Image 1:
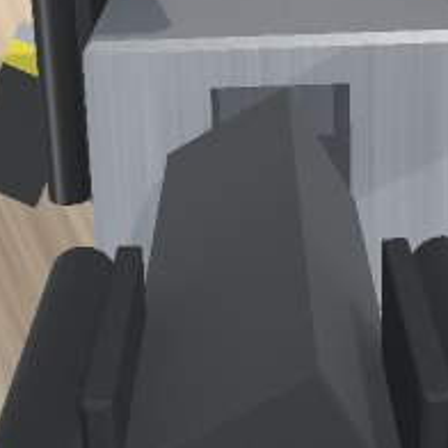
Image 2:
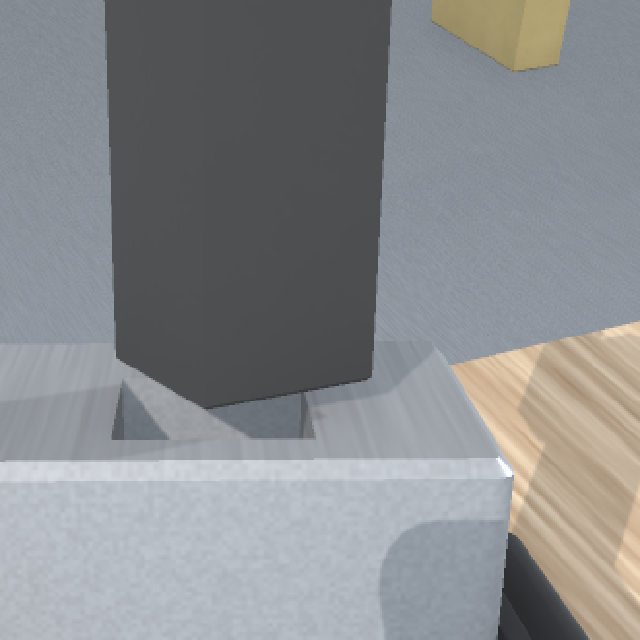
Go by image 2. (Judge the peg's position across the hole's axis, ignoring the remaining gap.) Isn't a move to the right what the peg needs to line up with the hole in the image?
No
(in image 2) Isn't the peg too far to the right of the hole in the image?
Yes
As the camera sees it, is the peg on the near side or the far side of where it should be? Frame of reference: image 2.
the far side
